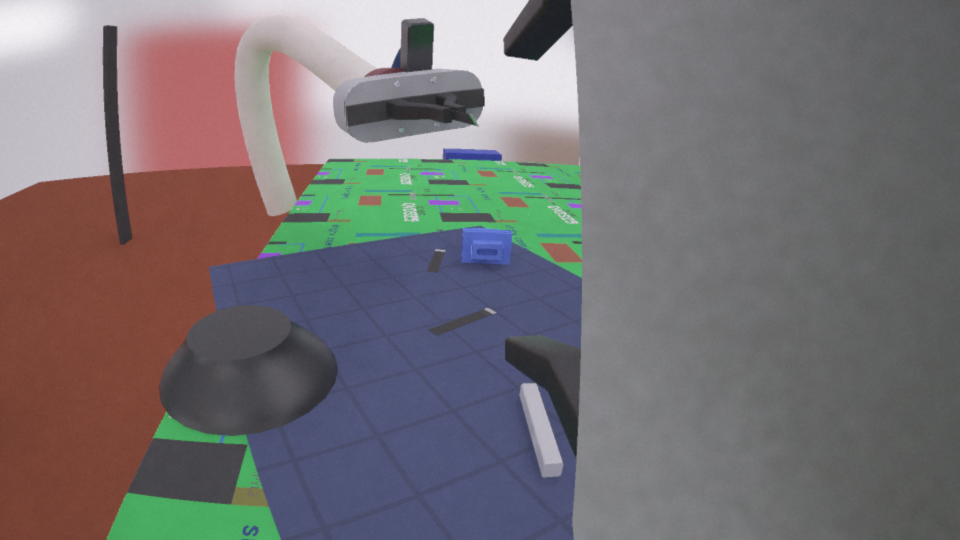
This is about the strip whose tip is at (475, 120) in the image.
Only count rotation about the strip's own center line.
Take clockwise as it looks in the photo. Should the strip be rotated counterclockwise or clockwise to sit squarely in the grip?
clockwise
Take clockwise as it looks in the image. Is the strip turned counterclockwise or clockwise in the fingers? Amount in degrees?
counterclockwise, 29 degrees
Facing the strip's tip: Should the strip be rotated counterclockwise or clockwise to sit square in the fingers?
clockwise
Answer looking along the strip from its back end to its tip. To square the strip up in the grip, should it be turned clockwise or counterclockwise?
counterclockwise
